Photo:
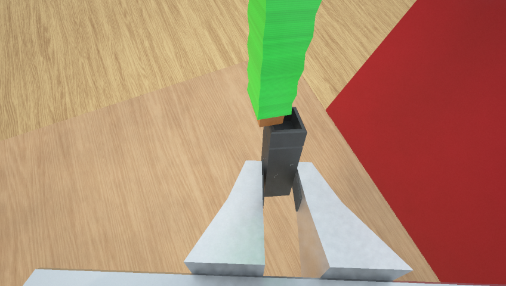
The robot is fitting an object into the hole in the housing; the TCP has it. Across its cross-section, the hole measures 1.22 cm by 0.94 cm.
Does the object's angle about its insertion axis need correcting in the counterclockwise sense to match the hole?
No.
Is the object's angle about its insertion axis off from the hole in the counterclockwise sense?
Yes.
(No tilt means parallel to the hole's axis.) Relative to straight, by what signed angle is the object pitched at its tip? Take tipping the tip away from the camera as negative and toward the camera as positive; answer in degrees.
-10.2°
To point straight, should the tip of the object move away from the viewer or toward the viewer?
toward
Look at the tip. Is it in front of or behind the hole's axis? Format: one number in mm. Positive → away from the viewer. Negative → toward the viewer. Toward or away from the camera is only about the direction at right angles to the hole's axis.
-2.0
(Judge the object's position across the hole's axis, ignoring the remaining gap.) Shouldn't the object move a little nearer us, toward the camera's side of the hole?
No
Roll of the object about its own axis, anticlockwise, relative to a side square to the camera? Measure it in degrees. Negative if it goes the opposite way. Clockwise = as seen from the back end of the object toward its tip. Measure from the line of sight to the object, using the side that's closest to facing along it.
21.3
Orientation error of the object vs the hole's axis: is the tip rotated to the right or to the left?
Left
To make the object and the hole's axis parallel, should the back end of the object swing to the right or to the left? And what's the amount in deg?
Left, 2.5°
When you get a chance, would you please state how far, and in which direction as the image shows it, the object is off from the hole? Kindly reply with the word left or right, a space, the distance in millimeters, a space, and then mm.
left 6.4 mm
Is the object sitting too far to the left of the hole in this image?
Yes
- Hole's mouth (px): [284, 118]
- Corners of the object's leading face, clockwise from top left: [252, 105], [272, 102], [281, 123], [259, 127]
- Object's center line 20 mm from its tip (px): [273, 59]
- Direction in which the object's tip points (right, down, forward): [-0.03, 0.58, 0.81]
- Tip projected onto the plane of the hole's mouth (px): [266, 119]
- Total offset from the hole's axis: 6.7 mm
